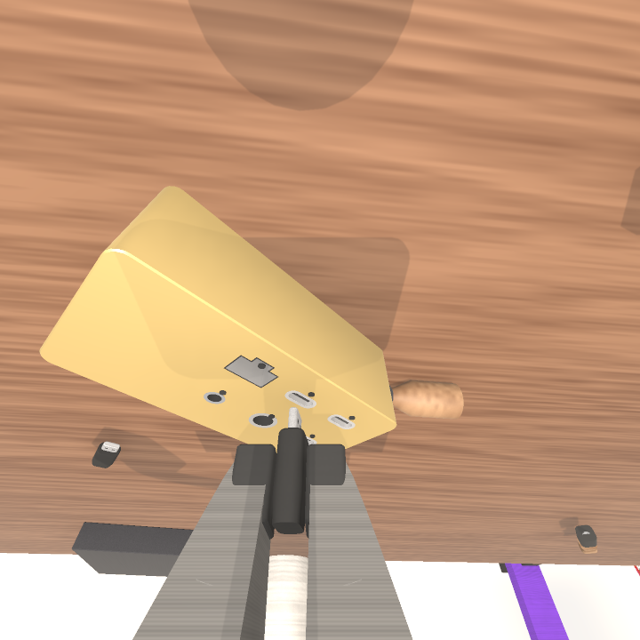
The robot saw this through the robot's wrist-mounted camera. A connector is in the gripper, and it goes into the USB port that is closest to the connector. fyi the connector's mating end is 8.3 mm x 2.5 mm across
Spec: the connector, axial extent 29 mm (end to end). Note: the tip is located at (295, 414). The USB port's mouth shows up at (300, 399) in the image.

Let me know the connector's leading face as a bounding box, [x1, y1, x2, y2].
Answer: [289, 406, 301, 421]
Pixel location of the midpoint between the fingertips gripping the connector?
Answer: (292, 457)
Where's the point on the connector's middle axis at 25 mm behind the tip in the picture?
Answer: (289, 510)
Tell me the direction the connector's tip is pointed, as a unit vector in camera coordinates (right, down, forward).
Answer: [0.00, -0.69, 0.73]
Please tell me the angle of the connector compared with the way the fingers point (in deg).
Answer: 0°
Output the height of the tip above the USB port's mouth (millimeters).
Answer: 4.0 mm
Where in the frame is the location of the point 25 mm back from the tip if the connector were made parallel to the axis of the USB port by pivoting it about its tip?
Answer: (289, 510)
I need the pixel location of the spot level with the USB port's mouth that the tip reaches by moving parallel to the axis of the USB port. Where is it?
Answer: (296, 402)
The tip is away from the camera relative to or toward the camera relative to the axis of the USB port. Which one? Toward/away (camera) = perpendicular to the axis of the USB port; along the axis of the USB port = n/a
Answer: away
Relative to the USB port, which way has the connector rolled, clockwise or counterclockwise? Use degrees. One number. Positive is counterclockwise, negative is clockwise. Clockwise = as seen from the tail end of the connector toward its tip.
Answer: -36
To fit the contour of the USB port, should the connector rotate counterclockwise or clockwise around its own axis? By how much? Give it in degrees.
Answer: counterclockwise, 36°
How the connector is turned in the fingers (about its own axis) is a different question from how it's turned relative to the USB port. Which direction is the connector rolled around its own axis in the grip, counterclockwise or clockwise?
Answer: counterclockwise
